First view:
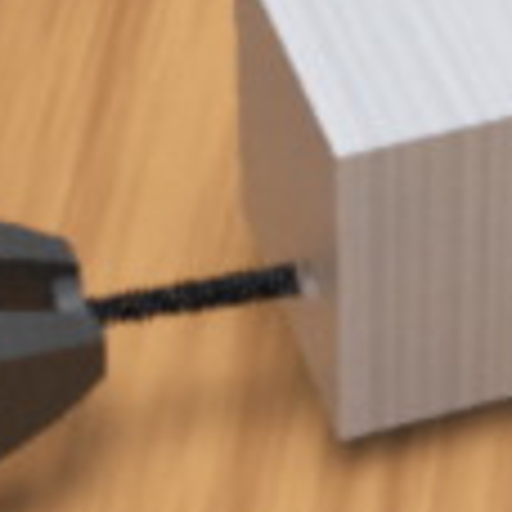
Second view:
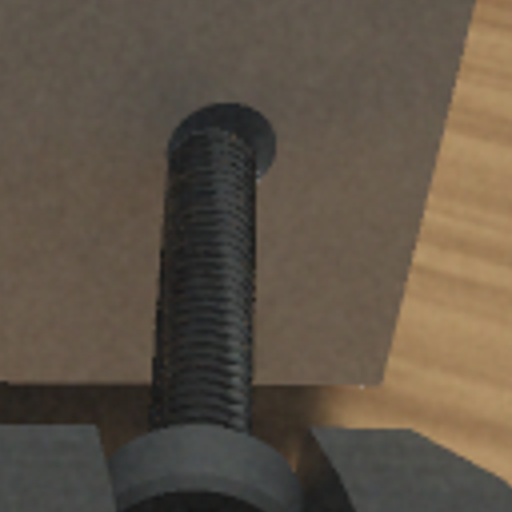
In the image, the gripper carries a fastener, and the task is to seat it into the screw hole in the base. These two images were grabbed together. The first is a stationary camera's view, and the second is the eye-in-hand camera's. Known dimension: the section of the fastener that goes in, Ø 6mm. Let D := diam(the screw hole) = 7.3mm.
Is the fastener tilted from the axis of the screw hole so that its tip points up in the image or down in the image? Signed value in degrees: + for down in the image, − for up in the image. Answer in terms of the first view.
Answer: 4.4

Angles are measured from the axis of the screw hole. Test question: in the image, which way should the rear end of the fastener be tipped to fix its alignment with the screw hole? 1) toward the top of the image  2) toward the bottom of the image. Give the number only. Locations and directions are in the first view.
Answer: 2

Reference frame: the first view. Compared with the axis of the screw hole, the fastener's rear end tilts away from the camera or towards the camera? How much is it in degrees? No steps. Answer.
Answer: Away, 5.3°

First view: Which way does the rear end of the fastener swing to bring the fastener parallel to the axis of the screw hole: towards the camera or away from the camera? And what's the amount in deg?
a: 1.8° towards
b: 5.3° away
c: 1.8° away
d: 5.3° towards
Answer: d

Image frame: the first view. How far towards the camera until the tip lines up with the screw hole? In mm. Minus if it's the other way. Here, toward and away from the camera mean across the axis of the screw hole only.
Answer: 0.6
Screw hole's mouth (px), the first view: (309, 279)
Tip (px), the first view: (297, 278)
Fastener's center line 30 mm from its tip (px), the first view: (99, 311)
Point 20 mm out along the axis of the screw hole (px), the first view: (181, 311)
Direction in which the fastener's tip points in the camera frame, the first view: [0.97, -0.13, 0.19]
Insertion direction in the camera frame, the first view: [0.94, -0.18, 0.29]
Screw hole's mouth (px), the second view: (221, 150)
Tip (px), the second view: (211, 165)
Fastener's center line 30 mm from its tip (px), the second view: (197, 474)
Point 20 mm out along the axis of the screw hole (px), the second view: (254, 338)
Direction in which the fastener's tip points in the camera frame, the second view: [0.12, -0.74, 0.66]
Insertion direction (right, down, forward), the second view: [0.00, -0.74, 0.68]
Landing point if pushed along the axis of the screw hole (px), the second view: (209, 151)
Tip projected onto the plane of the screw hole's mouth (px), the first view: (307, 276)
